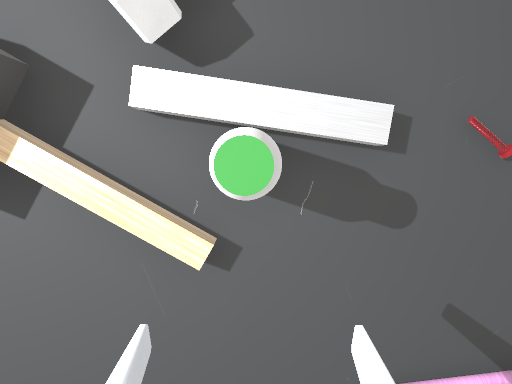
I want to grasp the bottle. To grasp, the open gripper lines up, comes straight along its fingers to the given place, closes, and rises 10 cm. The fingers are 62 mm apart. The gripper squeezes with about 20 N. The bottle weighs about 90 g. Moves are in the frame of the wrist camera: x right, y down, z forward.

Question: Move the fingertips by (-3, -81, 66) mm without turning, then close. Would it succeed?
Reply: No

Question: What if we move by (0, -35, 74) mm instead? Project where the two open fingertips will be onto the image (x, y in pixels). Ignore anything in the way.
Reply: (192, 209) and (314, 210)

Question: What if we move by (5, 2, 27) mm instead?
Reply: (184, 311) and (348, 312)
